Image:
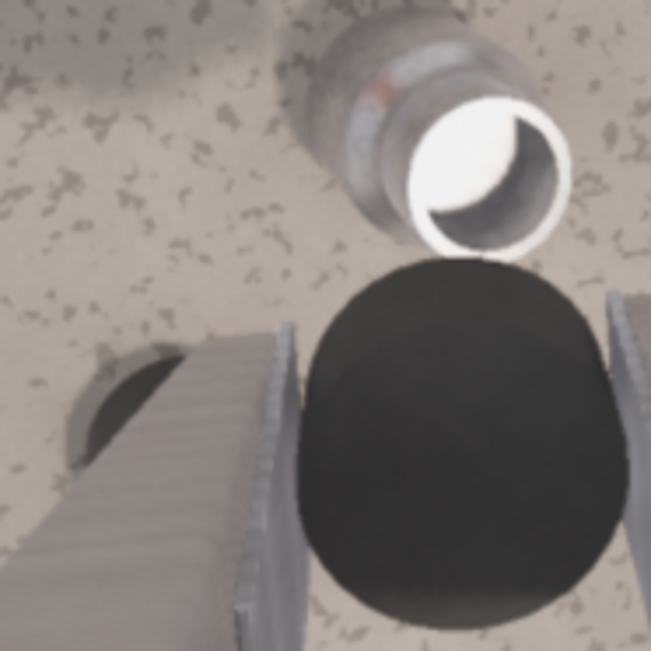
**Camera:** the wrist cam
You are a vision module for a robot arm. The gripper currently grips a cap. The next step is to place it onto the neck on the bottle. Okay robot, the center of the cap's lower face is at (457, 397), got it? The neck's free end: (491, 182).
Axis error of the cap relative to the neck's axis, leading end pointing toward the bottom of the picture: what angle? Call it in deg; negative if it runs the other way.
-4
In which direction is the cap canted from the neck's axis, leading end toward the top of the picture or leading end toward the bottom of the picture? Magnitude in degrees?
4° up
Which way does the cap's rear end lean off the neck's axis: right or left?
Left
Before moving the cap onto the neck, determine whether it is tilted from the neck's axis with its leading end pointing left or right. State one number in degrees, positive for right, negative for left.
14
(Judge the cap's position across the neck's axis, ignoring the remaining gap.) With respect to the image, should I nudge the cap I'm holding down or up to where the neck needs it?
up
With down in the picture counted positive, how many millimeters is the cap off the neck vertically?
3 mm
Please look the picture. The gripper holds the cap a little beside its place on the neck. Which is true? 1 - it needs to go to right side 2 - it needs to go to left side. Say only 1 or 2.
1
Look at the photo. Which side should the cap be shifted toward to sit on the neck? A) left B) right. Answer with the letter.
B
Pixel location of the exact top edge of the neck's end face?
(491, 96)
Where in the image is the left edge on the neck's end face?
(406, 190)
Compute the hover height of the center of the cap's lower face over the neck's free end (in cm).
4.5
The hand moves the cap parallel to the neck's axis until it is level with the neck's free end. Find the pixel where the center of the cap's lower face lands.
(333, 221)
